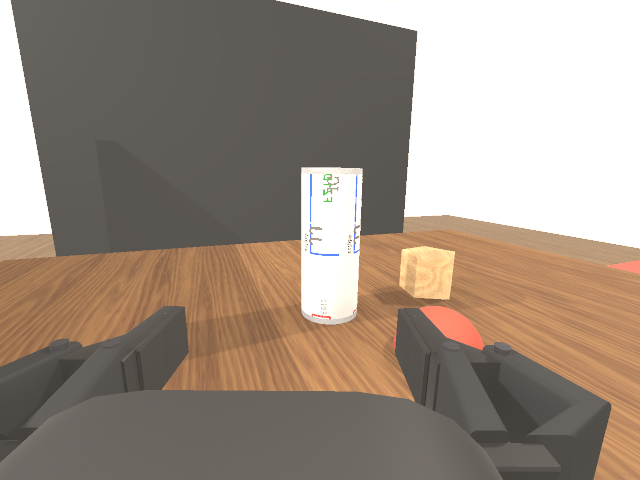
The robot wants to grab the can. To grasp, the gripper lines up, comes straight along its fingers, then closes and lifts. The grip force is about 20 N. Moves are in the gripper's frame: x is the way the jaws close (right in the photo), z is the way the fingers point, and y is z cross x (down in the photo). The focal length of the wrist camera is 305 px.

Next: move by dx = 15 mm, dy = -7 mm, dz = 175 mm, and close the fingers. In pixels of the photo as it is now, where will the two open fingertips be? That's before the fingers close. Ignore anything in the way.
(278, 231) and (366, 232)

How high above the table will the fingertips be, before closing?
74 mm

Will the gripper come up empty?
No.
